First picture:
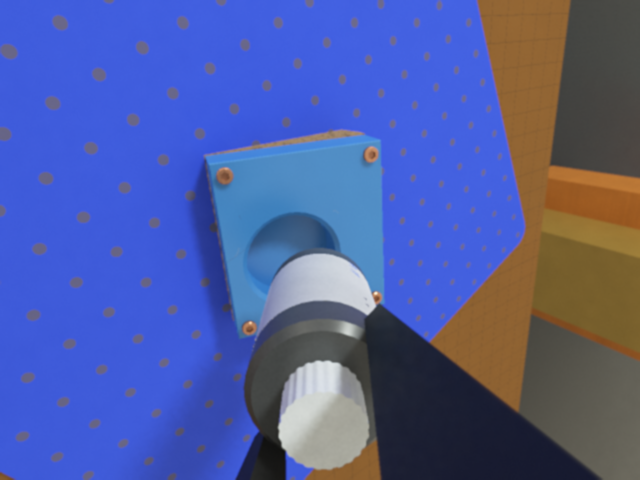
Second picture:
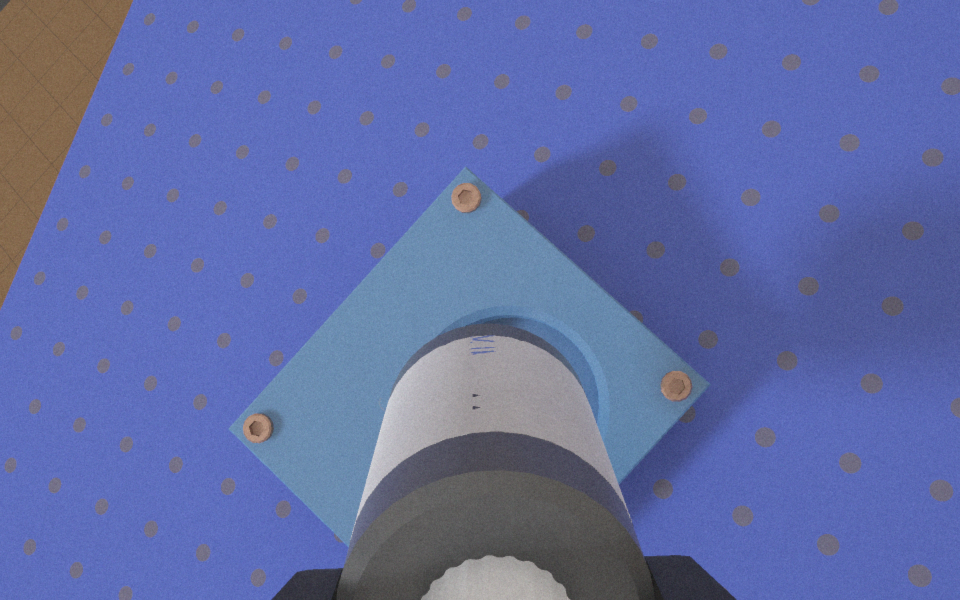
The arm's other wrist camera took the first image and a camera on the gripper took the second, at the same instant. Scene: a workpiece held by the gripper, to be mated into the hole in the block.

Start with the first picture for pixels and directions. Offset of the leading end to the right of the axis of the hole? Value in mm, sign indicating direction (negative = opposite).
0.8

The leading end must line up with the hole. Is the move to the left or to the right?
left
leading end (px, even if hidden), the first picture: [319, 294]
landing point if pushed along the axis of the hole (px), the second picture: [502, 406]
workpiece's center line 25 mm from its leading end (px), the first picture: [320, 321]

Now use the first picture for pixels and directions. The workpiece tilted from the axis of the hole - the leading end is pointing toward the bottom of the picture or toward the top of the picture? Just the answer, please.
down
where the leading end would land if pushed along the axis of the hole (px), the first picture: [295, 258]
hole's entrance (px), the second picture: [507, 406]
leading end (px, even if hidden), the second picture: [487, 416]
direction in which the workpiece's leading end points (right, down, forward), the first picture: [-0.01, -0.24, 0.97]
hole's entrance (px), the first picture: [293, 260]
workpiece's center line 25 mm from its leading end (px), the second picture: [489, 473]
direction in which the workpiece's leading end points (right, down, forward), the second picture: [-0.01, -0.24, 0.97]
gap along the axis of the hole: 35.7 mm
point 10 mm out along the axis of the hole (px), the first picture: [299, 269]

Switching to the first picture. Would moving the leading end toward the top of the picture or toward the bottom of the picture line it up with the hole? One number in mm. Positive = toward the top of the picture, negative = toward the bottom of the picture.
-0.9

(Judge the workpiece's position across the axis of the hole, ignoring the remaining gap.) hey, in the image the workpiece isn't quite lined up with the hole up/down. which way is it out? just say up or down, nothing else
up
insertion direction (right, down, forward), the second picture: [0.10, 0.07, 0.99]
